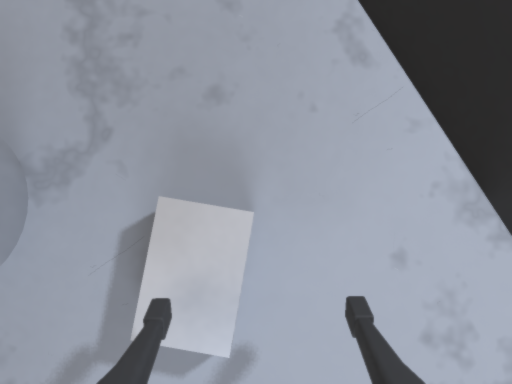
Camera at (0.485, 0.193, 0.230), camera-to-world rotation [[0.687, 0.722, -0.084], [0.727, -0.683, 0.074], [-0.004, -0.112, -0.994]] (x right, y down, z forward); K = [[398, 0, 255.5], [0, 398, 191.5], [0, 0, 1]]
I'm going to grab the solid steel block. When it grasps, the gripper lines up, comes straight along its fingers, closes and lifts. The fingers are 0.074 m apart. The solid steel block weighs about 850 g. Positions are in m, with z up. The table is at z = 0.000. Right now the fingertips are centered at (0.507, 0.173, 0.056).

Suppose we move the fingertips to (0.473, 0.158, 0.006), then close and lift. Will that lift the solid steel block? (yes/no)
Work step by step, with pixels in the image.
Open fingertips: (130, 264) and (263, 263)
Their height above the table: 0.006 m
Way in: clear.
The fingers overlap it by 0.031 m from their tips.
Width at the pads: 0.050 m
Once gripped, the pads press on it about 10° from head-on.
Weight: about 850 g
Center of mass: (198, 272)
The pads can hold that.
Answer: yes

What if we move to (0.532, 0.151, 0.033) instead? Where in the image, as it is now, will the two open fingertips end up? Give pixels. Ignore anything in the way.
(182, 372) and (338, 370)

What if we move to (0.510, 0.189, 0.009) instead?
(214, 276) and (349, 274)

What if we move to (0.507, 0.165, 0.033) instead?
(170, 310) and (323, 308)

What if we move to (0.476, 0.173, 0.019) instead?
(147, 251) and (288, 250)

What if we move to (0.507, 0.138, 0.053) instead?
(112, 364) and (284, 362)
